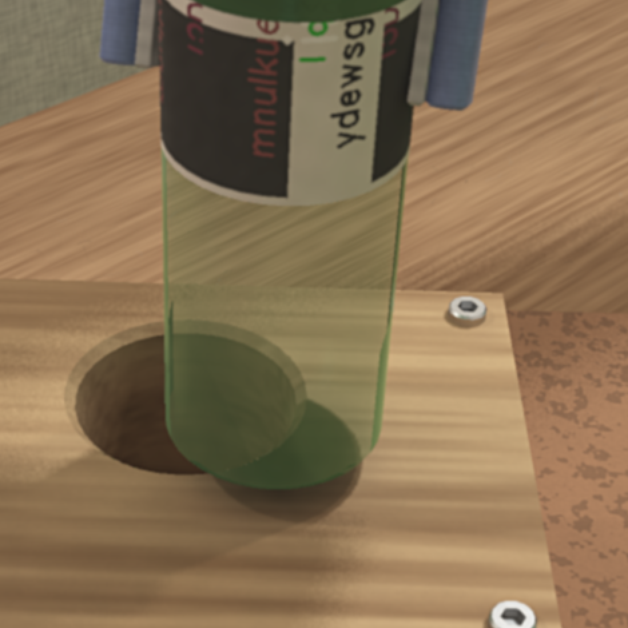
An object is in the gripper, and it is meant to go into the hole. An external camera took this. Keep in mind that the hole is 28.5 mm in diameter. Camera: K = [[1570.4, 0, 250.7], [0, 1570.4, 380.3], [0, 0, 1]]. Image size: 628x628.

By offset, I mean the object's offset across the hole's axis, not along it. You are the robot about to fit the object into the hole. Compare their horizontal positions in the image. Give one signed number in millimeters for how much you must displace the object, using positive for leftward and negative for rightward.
+11.1 mm
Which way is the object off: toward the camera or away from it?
Toward the camera, 10.1 mm.
